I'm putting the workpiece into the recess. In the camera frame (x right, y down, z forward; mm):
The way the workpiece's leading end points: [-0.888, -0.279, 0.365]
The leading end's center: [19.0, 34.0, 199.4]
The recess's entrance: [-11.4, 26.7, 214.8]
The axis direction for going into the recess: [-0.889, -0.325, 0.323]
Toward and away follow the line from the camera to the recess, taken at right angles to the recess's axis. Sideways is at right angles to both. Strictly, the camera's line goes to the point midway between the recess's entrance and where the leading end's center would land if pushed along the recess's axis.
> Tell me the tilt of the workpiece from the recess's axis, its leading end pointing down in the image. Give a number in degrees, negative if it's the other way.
+2

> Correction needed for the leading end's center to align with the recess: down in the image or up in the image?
down

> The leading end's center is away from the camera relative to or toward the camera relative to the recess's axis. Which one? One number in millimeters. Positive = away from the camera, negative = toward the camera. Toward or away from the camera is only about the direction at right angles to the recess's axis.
-5.0

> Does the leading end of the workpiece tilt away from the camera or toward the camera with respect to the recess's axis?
away
